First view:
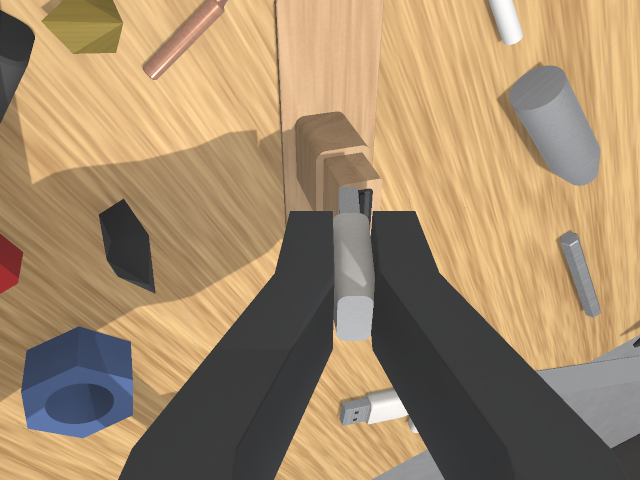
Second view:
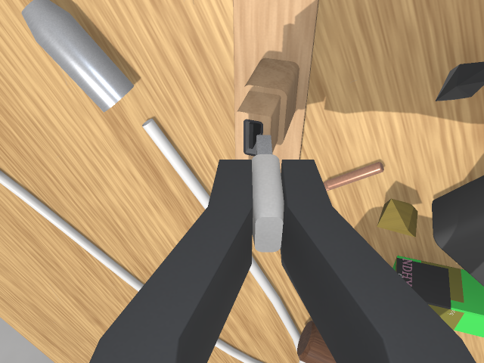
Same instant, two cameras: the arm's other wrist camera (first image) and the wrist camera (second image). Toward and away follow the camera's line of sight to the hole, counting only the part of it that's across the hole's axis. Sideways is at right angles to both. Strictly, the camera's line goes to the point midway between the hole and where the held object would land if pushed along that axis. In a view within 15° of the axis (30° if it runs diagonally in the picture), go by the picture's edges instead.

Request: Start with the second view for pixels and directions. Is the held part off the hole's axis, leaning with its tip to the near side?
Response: no

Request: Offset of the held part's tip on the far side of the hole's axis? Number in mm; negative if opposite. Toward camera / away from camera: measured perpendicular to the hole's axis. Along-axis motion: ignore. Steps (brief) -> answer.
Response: The second view: tip at (263, 150), hole at (253, 138)
The first view: tip at (347, 206), hole at (359, 212)
Let g be the gap along the axis, d the offset away from the second view's camera, and s the offset to the right in the second view
s ≈ 4.4 mm
In the second view it looks 1.9 mm out along the axis: 0.63 g + 0.78 d - 0.02 s = 1.9
In the first view it looks -2.8 mm out along the axis: 0.66 g - 0.52 d - 0.53 s = -2.8
Solving: g = 0.8 mm, d = 1.9 mm
Answer: 1.9

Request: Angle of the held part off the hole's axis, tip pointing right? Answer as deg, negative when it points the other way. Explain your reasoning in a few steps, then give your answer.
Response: Tip at (263, 150)
30 mm back along its center line: (267, 217)
If it were straight, that would be at (234, 216)
The difference has a component of 30.6 px right
At about 3.77 px/mm, that's 30.6 / 3.77 = 8.1 mm
Its rear end leans asin(8.1 / 30) = 16° that way, so its tip points left
Answer: -16

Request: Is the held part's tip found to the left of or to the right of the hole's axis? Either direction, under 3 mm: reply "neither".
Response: right

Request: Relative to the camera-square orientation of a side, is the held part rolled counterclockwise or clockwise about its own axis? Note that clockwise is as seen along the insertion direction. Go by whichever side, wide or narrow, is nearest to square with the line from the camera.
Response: clockwise
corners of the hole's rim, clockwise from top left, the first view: (351, 194), (369, 190), (367, 230), (349, 233)
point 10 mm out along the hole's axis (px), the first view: (374, 236)
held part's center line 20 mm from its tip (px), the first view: (351, 262)
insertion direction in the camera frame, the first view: [-0.29, -0.60, 0.74]
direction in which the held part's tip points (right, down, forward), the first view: [0.00, -0.65, 0.76]
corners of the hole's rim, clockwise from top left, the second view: (245, 121), (260, 123), (259, 155), (245, 152)
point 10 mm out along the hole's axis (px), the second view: (243, 157)
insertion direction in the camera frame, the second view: [0.29, -0.64, 0.71]
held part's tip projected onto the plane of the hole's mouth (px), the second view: (263, 148)
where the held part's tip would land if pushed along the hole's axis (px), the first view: (346, 204)

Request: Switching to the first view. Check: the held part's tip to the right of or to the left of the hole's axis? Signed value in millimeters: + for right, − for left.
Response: -1.8

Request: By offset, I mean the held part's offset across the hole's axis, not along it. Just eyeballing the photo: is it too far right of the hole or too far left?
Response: It's too far left.
